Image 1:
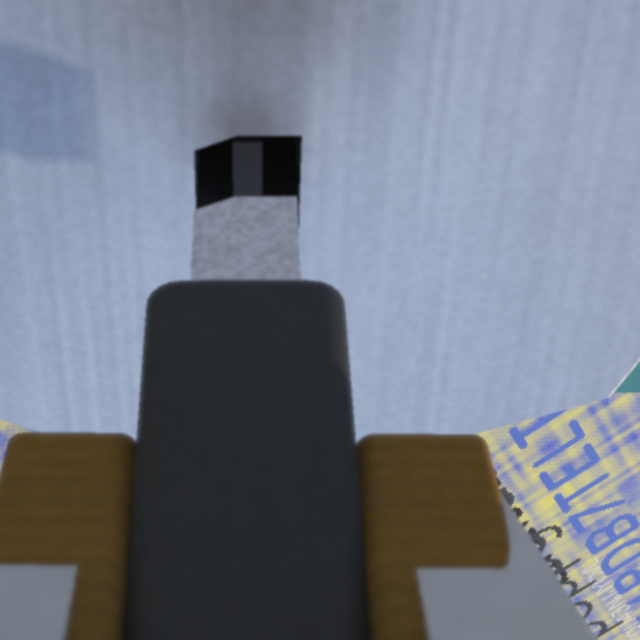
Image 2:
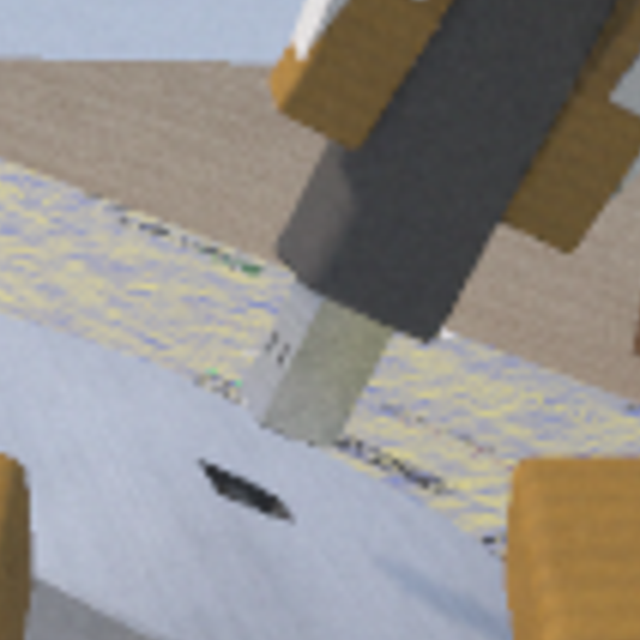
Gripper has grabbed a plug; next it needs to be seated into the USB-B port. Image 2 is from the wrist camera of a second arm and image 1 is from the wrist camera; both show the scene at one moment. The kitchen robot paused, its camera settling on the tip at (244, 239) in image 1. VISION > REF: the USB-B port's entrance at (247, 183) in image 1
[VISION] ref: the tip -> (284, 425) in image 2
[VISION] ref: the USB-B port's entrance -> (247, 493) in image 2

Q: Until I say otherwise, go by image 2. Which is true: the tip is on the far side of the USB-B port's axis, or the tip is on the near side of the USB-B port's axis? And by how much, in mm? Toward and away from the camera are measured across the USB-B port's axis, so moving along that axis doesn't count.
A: 0 mm
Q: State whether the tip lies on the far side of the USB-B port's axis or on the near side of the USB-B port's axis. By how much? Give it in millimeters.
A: 0 mm
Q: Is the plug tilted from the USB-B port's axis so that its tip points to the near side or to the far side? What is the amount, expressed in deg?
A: 0°
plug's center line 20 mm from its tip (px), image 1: (245, 437)
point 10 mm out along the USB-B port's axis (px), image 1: (247, 268)
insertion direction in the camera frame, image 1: [0.03, -0.68, 0.73]
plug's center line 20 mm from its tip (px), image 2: (396, 212)
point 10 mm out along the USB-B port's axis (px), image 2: (302, 388)
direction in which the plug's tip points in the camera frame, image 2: [-0.45, 0.88, 0.18]
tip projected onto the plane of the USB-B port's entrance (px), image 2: (249, 492)
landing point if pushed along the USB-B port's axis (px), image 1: (245, 186)
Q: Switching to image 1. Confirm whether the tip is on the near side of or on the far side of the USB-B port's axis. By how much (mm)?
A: 0 mm
